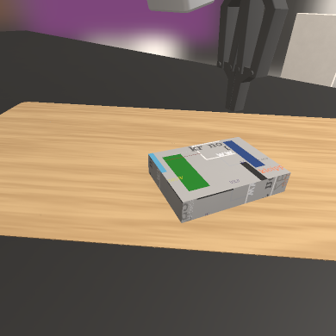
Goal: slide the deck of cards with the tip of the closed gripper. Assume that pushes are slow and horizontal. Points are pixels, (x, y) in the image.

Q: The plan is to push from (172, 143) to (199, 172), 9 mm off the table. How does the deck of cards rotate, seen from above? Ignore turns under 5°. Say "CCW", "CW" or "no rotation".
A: CCW
